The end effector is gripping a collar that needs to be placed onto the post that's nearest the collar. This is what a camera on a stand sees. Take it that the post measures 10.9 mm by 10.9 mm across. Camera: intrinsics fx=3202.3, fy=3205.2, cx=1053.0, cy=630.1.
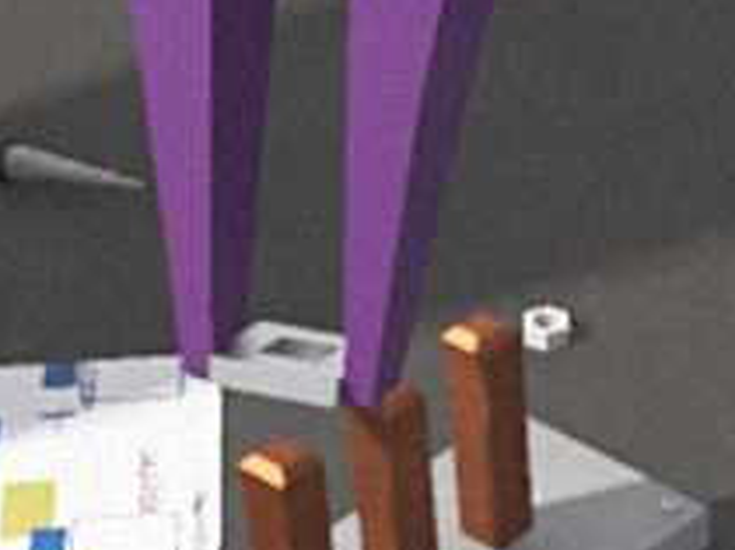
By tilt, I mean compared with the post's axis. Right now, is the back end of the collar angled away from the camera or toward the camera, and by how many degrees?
Away from the camera, 17 degrees
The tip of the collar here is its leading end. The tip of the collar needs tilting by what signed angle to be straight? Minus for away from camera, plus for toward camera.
-17°
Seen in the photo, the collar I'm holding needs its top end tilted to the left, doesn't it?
Yes
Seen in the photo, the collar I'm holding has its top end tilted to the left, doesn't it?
No
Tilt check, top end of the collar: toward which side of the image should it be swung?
Left
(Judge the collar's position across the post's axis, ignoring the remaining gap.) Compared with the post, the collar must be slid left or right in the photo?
Left
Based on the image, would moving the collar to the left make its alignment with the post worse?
No
